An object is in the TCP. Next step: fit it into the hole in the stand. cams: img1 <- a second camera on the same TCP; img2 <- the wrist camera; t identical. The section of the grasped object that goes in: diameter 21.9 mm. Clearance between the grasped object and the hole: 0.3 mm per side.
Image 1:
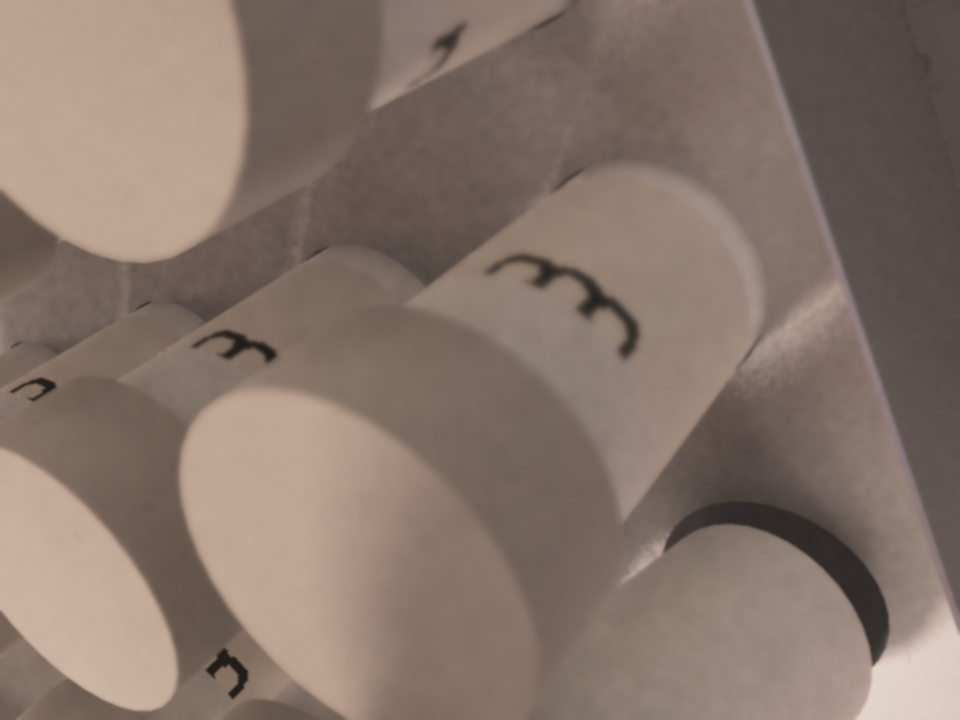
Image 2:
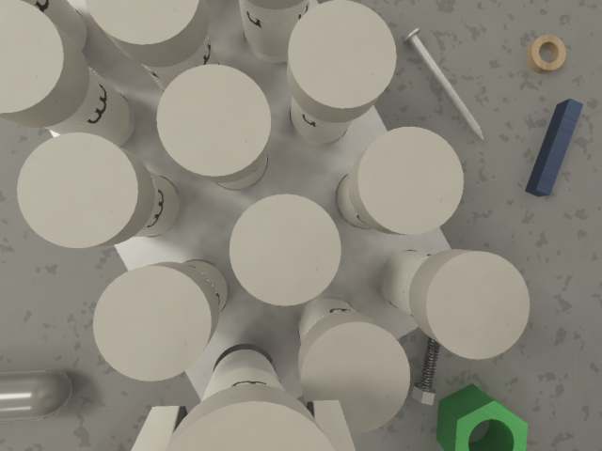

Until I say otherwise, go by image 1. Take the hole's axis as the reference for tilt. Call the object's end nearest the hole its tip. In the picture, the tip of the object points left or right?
right

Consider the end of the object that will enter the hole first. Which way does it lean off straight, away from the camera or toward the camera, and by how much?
Away from the camera, 3.9°

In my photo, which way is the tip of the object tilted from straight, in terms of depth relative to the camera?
Away from the camera

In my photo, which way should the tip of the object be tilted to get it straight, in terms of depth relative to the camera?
Toward the camera

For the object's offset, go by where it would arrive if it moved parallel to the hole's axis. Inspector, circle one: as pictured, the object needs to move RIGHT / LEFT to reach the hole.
Left

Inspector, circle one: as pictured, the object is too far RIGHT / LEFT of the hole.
Right

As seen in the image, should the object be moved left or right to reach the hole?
Left
